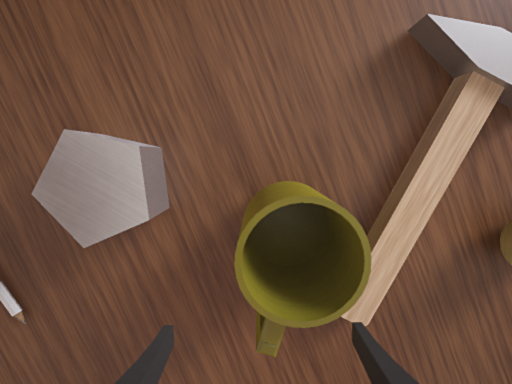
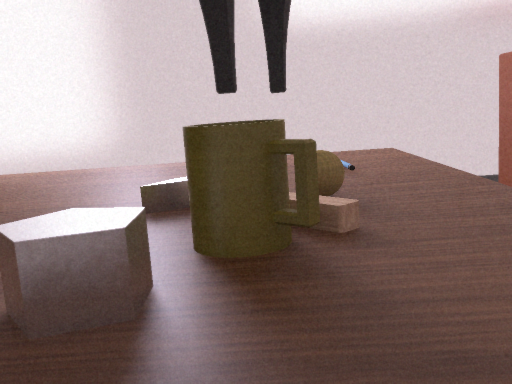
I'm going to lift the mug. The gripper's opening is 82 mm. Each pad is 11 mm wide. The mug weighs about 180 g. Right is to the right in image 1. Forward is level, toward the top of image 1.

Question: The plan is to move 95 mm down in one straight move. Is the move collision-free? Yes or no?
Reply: No
